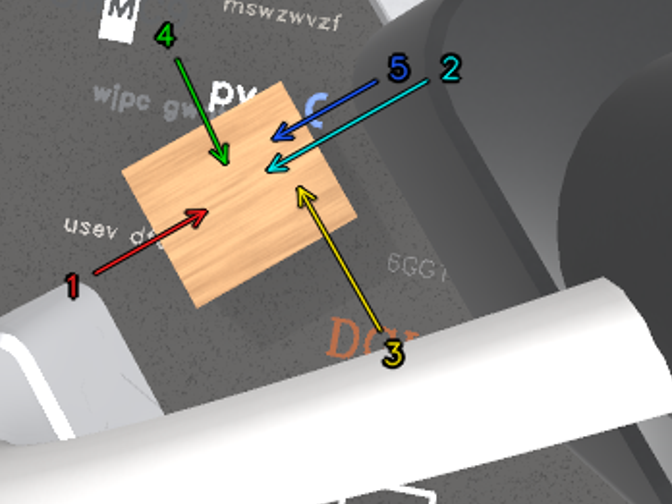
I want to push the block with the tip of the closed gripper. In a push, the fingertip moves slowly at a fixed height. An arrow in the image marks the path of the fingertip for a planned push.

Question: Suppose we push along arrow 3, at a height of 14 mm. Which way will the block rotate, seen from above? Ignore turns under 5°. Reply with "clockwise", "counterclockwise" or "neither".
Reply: counterclockwise

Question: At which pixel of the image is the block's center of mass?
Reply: (237, 190)

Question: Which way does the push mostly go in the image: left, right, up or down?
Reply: up

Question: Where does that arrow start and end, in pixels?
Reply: From (380, 330) to (299, 188)
